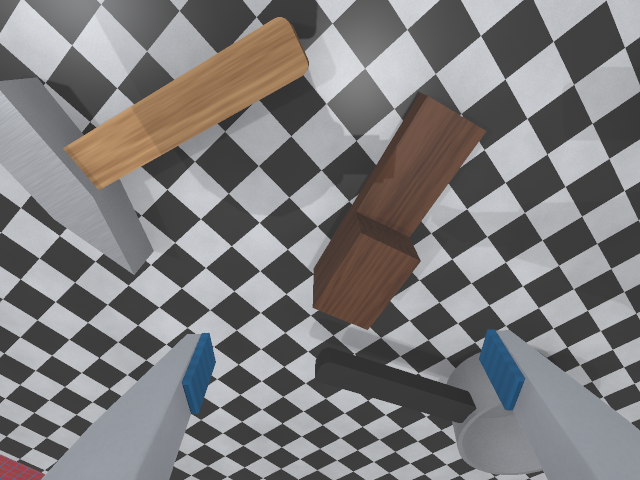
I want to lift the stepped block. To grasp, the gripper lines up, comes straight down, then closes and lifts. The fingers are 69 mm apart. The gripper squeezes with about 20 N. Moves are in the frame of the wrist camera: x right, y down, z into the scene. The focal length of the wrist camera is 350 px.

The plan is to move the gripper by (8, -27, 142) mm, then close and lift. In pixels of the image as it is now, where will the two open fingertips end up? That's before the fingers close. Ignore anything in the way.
(290, 241) and (394, 240)

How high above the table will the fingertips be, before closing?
19 mm

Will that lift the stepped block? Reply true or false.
false

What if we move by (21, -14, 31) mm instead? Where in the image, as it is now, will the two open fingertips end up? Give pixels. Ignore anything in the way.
(300, 278) and (500, 275)

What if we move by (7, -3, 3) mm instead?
(242, 331) and (503, 328)

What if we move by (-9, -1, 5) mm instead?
(186, 337) and (441, 334)

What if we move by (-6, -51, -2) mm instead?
(186, 145) and (462, 141)

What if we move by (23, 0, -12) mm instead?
(300, 363) and (610, 359)

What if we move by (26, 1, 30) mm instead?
(316, 321) and (518, 319)
